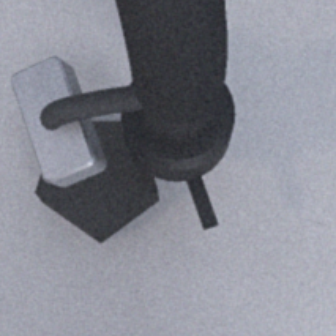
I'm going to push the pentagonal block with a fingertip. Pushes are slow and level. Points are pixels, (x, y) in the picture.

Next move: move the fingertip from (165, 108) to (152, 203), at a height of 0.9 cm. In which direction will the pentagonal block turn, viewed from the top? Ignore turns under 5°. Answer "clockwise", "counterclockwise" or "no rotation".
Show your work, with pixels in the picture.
In the picture, it goes mostly down.
The center of mass is at (98, 177).
The push's line passes right of the center of mass.
Pushing down, right of the center of mass, turns it clockwise.
Answer: clockwise
